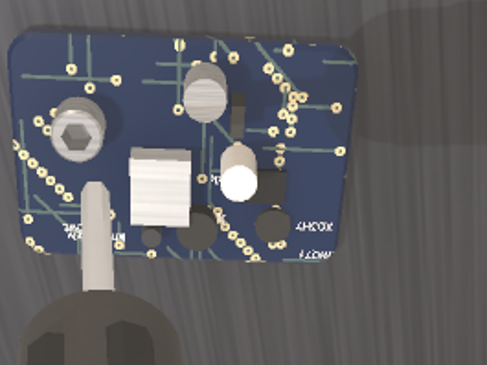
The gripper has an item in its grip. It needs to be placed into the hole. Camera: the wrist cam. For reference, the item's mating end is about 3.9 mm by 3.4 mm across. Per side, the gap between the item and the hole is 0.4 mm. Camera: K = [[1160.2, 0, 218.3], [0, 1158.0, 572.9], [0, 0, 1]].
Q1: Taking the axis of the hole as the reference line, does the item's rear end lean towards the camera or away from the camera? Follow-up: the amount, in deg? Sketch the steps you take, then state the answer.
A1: If it were straight, the item would be seen about 25° from end-on
It's seen about 29° from end-on
Its rear end leans 29 - 25 = 4° away from the camera, so its tip points towards the camera
=> Away, 4 degrees
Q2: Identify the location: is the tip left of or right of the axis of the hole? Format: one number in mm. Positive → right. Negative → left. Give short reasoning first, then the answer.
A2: Tip at [94, 192], hole at [76, 137]
Gap along the axis ≈ 22.7 mm
Pushed straight in, it lands at [106, 128]
Its miss has a component of 27.9 px right
Scale that way ≈ 6.69 px/mm
Offset = 27.9 / 6.69 = 4.2 mm
=> +4.2
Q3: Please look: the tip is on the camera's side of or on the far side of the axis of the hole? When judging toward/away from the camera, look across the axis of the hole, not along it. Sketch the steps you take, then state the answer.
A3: Tip at [94, 192], hole at [76, 137]
Gap along the axis ≈ 22.7 mm
Pushed straight in, it lands at [106, 128]
Its miss has a component of 16.8 px towards the camera
Scale that way ≈ 6.42 px/mm
Offset = 16.8 / 6.42 = 2.6 mm
=> Camera's side
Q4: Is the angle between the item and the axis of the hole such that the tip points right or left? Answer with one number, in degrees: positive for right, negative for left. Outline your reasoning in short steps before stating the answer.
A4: Tip at [94, 192]
30 mm back along its center line: [99, 317]
If it were straight, that would be at [75, 301]
The difference has a component of 27.7 px right
At about 8.5 px/mm, that's 27.7 / 8.5 = 3.3 mm
Its rear end leans asin(3.3 / 30) = 6° that way, so its tip points left
=> -6
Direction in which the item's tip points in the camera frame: [-0.09, -0.73, 0.68]
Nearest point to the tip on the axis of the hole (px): [61, 202]
